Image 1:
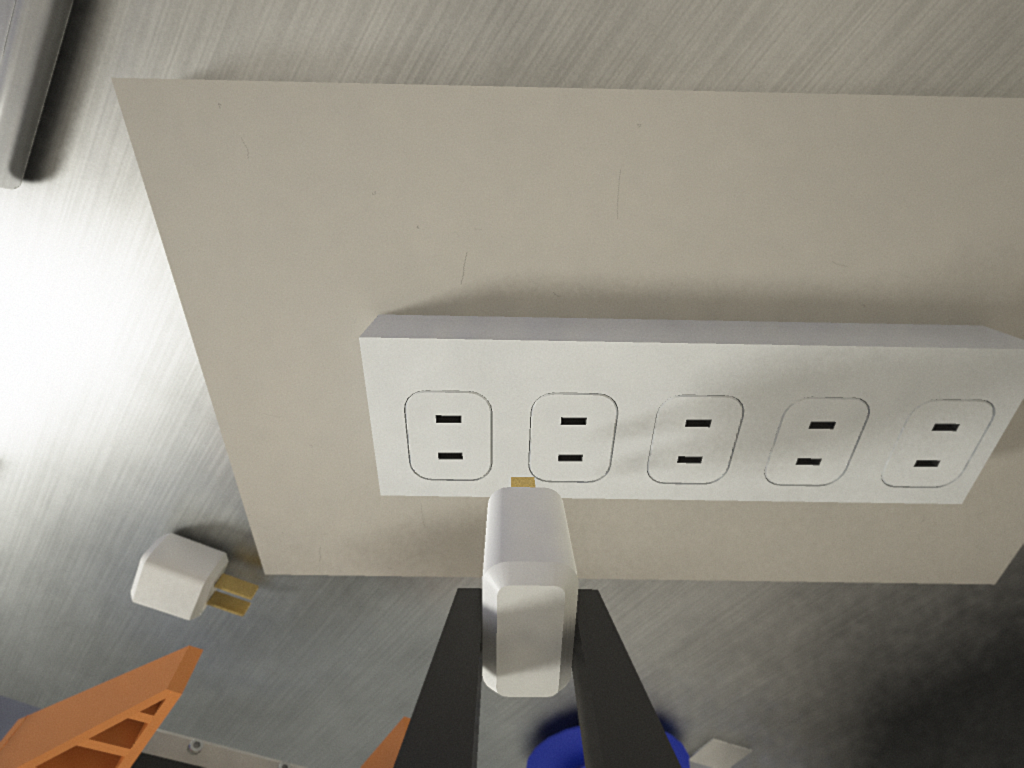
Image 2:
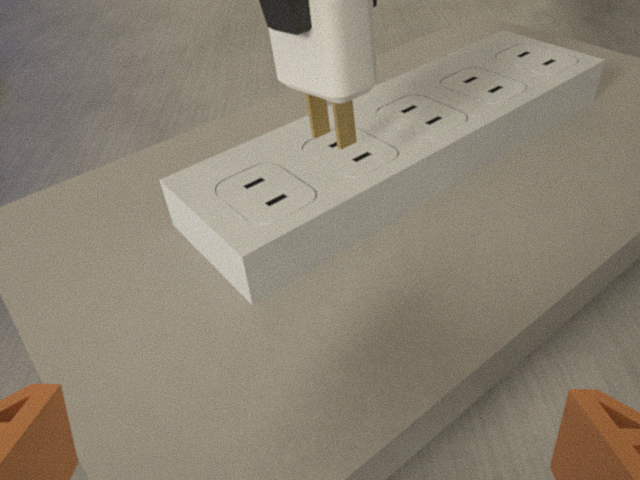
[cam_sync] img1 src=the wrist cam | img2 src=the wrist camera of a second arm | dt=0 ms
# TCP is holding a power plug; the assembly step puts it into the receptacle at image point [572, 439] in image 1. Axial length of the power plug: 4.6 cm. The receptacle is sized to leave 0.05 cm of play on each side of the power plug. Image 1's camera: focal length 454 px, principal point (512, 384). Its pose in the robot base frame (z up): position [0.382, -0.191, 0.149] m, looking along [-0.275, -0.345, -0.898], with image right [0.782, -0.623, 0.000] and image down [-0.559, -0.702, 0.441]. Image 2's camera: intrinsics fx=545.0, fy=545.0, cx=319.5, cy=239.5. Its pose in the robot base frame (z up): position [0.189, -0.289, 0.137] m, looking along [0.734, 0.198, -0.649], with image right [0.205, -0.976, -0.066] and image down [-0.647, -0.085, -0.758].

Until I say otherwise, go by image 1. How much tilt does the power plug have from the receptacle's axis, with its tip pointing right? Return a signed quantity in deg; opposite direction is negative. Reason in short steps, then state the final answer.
Tip at (522, 498)
30 mm back along its center line: (526, 580)
If it were straight, that would be at (524, 592)
The difference has a component of 3.2 px right
At about 4.68 px/mm, that's 3.2 / 4.68 = 0.7 mm
Its rear end leans asin(0.7 / 30) = 1° that way, so its tip points left
=> -1

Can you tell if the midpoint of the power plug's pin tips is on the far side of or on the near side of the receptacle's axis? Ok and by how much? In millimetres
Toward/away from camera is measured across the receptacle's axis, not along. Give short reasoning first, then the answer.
Image 1: tip at (522, 498), receptacle at (572, 439)
Image 2: tip at (334, 140), receptacle at (349, 149)
Let g be the gap along the axis, d the offset away from image 1's camera, and s the offset to the right in image 1
s ≈ -15.9 mm
In image 1 it looks 13.0 mm out along the axis: 0.56 g + 0.83 d + 0.09 s = 13.0
In image 2 it looks 3.1 mm out along the axis: 0.85 g - 0.35 d + 0.39 s = 3.1
Solving: g = 14.2 mm, d = 7.8 mm
=> 7.8 mm to the far side

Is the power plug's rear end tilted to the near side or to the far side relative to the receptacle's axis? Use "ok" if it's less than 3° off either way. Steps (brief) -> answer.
Tip at (522, 498)
30 mm back along its center line: (526, 580)
If it were straight, that would be at (524, 592)
The difference has a component of 11.5 px to the near side
At about 3.31 px/mm, that's 11.5 / 3.31 = 3.5 mm
Its rear end leans asin(3.5 / 30) = 7° that way, so its tip points to the far side
=> near side
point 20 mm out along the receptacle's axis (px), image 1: (581, 483)
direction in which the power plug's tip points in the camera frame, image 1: [-0.01, -0.33, 0.94]
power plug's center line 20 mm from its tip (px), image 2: (325, 76)
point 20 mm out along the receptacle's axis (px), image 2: (347, 96)
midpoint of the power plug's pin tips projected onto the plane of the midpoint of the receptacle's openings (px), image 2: (336, 178)
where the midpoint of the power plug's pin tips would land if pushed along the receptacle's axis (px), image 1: (521, 467)

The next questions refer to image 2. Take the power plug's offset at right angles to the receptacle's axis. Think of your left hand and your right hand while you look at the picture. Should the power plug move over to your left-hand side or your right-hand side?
It should move over to the right-hand side.
